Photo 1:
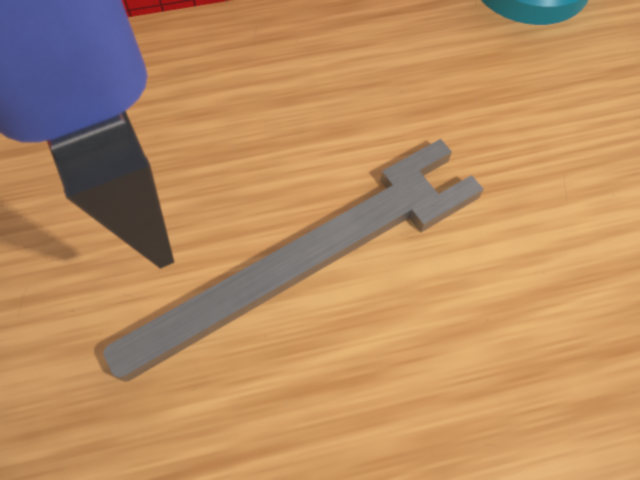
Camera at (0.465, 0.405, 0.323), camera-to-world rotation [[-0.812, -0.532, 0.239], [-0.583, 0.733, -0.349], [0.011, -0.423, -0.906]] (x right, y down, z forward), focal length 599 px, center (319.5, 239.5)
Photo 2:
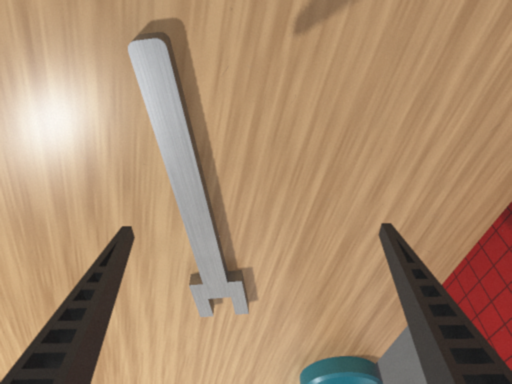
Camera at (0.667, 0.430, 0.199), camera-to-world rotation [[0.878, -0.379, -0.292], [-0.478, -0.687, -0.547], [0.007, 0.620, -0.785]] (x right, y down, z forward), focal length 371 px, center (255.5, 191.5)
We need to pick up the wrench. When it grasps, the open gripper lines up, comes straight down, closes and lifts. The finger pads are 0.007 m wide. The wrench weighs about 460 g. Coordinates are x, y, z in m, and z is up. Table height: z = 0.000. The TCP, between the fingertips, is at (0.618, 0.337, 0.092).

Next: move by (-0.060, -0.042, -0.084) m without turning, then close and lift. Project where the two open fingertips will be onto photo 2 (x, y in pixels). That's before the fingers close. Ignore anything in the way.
(135, 214) and (279, 213)

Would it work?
Yes.

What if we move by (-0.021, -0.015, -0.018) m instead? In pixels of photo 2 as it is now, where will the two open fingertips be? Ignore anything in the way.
(129, 239) and (336, 237)

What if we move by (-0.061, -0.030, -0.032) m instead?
(98, 262) and (275, 260)

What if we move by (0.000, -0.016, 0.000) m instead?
(157, 255) and (391, 252)

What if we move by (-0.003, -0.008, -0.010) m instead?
(145, 228) and (372, 226)

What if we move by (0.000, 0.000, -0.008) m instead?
(137, 218) and (374, 215)

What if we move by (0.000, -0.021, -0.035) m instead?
(178, 209) and (373, 207)

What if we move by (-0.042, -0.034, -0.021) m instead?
(123, 271) and (310, 268)

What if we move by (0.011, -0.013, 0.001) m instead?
(175, 244) and (417, 241)
